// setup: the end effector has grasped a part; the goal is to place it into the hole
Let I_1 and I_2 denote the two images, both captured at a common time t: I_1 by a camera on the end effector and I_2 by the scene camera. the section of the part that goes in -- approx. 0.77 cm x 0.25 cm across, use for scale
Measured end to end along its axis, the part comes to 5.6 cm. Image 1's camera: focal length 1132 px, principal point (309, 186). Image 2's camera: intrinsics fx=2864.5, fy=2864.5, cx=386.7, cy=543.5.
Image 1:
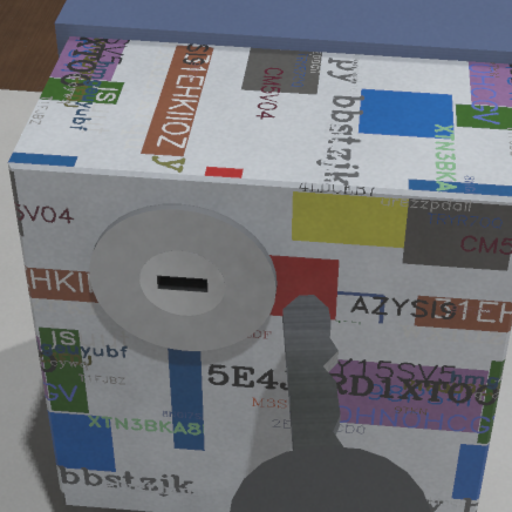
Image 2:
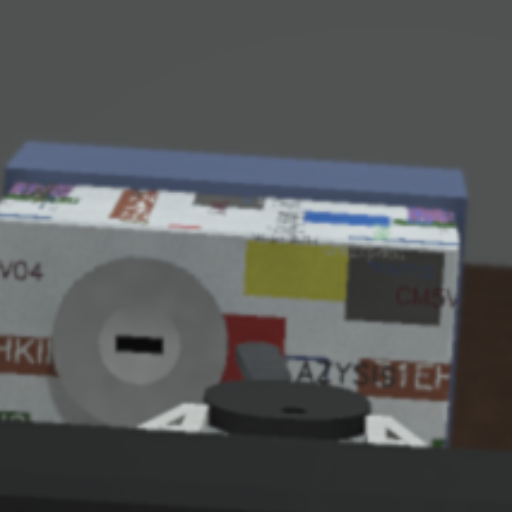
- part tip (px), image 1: (306, 301)
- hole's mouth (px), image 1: (182, 283)
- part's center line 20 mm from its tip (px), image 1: (316, 398)
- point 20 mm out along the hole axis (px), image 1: (159, 375)
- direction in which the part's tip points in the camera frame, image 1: [-0.07, -0.61, 0.79]
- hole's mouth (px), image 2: (139, 344)
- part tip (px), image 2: (256, 349)
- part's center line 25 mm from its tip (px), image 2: (273, 383)
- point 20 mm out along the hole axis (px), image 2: (129, 369)
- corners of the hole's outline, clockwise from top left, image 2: (115, 334), (163, 337), (162, 354), (115, 351)
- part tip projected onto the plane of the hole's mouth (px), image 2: (257, 345)
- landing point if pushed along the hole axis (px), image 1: (307, 287)
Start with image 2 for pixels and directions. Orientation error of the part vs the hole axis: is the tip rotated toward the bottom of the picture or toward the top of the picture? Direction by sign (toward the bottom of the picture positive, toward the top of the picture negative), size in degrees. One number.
-1
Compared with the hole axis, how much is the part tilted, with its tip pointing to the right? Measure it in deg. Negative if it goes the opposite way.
-8
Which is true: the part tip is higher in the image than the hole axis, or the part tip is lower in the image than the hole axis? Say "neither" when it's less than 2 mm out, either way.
neither
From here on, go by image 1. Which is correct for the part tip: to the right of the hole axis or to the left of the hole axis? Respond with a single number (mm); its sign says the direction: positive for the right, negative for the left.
19.6
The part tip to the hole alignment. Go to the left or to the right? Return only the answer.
left
